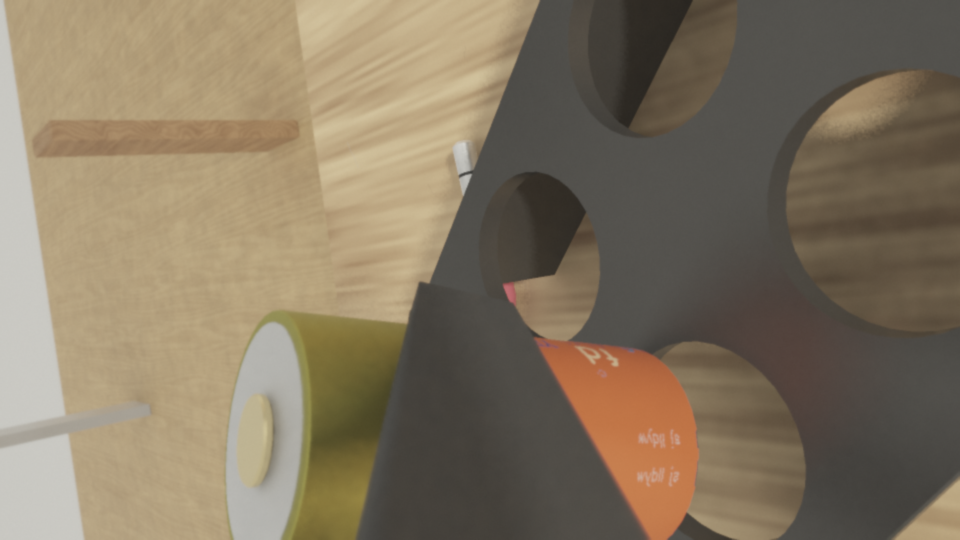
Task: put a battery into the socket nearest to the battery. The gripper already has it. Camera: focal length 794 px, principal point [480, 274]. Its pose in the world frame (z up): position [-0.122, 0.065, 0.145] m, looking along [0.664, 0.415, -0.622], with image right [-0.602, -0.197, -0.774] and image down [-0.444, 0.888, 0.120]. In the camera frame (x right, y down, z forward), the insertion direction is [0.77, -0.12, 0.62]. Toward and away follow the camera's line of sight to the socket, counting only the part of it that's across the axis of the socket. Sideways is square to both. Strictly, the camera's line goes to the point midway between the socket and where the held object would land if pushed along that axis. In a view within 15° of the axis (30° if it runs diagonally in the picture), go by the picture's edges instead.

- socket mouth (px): [705, 446]
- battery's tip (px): [624, 447]
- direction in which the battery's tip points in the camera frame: [0.84, 0.13, 0.52]
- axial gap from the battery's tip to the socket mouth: 10.4 mm
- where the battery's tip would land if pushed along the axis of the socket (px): [663, 432]

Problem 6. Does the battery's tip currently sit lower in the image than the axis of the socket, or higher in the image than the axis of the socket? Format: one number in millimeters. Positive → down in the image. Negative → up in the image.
-4.6

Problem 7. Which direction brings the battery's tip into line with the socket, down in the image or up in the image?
down

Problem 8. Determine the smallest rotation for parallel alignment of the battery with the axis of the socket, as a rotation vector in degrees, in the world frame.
[-10, -13, 0]

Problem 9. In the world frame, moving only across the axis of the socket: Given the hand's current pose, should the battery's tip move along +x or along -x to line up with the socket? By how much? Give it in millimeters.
-x, 8.0 mm

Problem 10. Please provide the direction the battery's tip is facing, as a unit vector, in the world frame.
[-0.22, 0.17, -0.96]

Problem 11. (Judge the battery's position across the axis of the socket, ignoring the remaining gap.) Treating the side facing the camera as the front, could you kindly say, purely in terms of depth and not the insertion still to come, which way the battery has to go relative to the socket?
Toward the front

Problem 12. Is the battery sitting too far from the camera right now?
Yes

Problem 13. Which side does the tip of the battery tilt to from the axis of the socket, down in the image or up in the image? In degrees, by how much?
down, 16°

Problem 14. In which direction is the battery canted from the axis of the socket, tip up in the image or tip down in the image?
down
